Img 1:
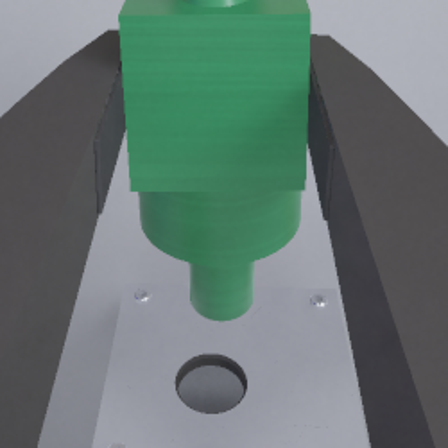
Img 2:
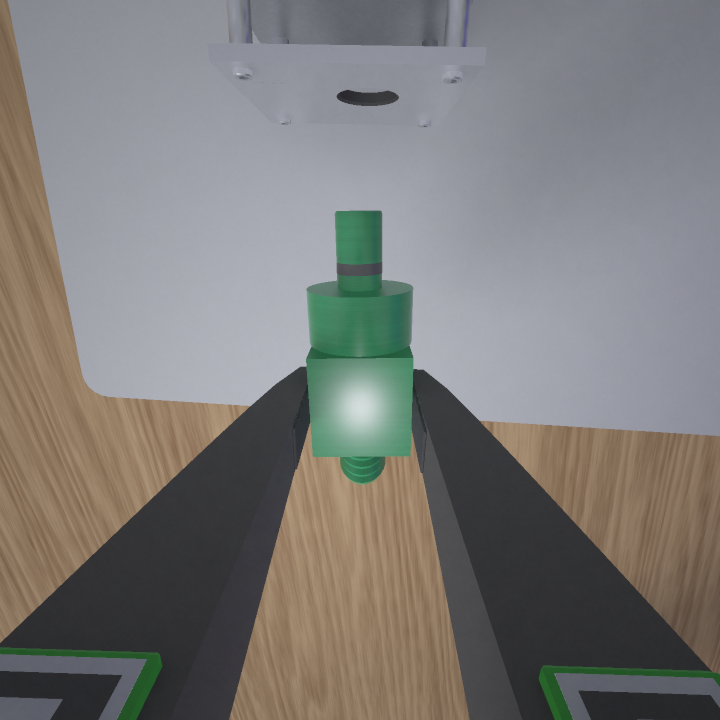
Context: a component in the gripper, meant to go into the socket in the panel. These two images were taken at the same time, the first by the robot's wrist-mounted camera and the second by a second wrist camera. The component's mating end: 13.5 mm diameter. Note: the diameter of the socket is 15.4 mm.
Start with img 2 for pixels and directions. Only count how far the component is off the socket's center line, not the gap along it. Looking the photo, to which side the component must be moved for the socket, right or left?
Right

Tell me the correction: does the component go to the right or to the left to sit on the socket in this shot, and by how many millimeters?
To the right, 1.9 millimeters

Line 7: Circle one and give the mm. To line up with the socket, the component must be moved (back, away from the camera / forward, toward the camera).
Back, away from the camera, 4.7 mm

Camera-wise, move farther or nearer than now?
Farther

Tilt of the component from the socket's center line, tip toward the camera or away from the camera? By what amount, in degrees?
0 degrees

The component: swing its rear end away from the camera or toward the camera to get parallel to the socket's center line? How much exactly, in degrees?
0 degrees

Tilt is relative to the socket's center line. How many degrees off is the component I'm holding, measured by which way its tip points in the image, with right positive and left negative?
-2°
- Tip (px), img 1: x=221, y=298
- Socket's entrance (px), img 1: x=211, y=382
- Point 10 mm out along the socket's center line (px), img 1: x=212, y=348
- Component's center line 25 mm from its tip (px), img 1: x=220, y=197
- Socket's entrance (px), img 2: x=367, y=97
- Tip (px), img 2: x=358, y=210
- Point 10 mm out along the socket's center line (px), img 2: x=366, y=139
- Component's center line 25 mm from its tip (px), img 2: x=359, y=298
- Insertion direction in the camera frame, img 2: [0.02, -0.94, -0.34]
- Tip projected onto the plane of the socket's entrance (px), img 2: x=360, y=92
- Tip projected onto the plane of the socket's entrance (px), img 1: x=219, y=400
